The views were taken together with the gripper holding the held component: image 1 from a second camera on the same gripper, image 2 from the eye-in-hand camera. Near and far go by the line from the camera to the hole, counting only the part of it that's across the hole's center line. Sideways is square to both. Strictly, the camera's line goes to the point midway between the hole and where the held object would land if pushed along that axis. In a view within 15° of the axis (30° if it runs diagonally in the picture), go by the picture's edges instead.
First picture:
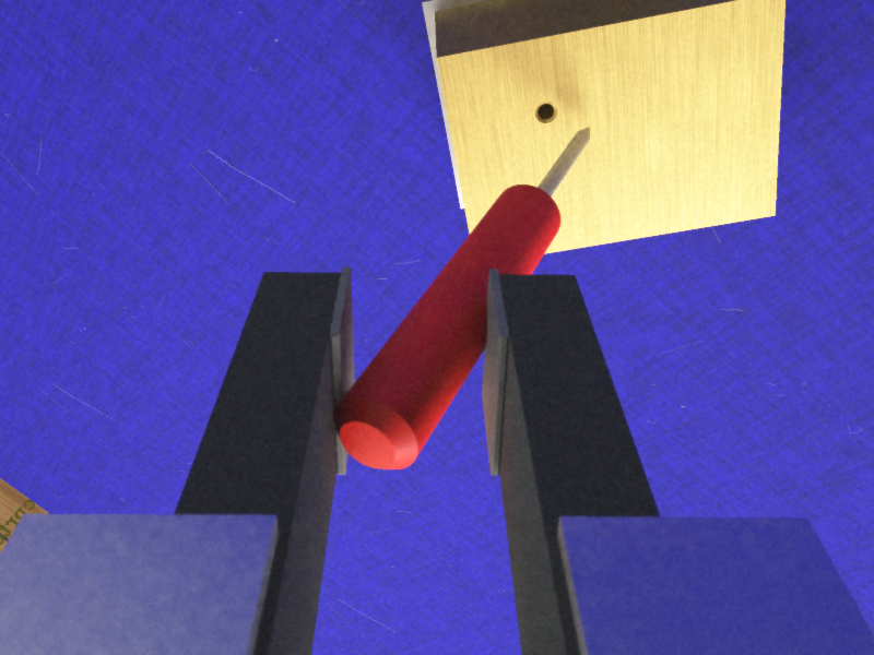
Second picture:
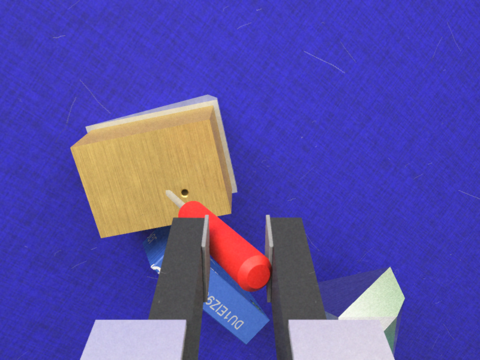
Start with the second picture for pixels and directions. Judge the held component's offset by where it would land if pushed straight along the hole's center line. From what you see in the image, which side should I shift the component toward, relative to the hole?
The right
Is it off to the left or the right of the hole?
left
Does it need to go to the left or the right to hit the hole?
right
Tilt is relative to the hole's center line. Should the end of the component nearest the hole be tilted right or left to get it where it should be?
right
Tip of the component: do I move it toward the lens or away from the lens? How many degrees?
Toward the lens, 13°
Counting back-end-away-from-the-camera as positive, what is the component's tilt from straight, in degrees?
-13 degrees
